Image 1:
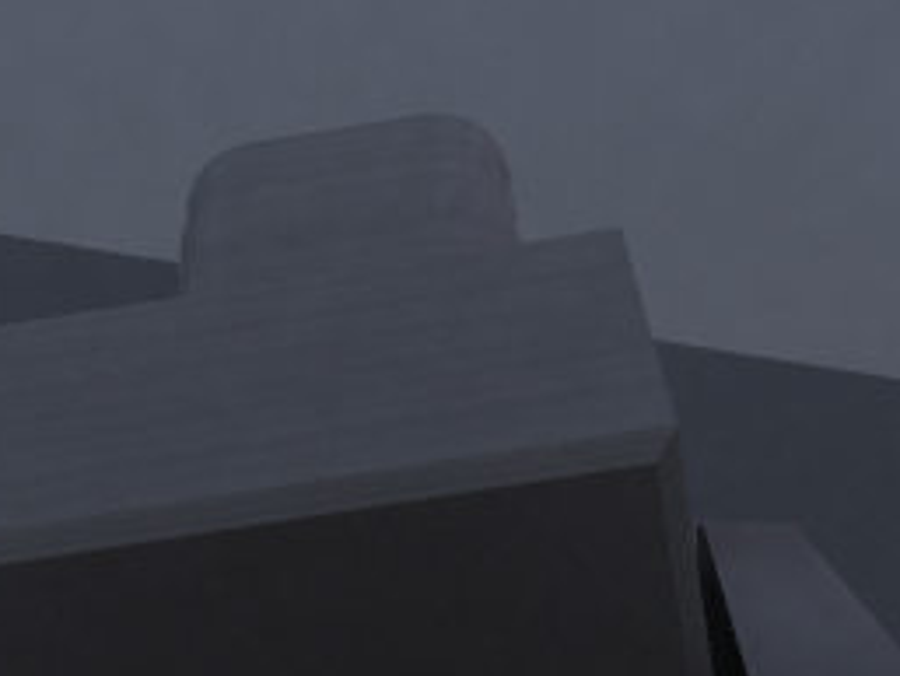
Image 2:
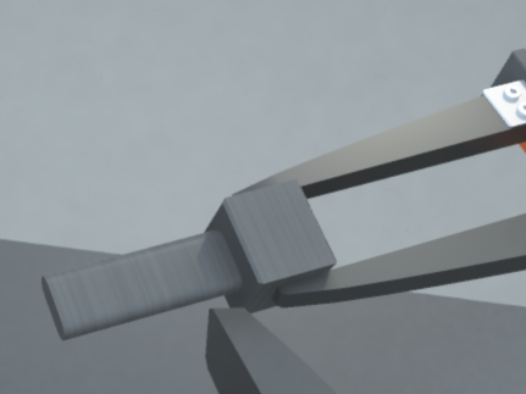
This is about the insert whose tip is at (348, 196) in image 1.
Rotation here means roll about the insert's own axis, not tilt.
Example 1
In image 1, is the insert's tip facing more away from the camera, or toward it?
Away

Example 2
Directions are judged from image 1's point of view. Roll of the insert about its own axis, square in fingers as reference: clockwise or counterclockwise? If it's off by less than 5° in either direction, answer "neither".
Counterclockwise

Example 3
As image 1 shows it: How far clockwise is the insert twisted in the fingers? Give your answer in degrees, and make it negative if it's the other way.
-10

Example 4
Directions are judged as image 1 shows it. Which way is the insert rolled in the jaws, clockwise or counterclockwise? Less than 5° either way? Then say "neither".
Counterclockwise

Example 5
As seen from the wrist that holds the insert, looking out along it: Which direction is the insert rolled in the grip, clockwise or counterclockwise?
Counterclockwise
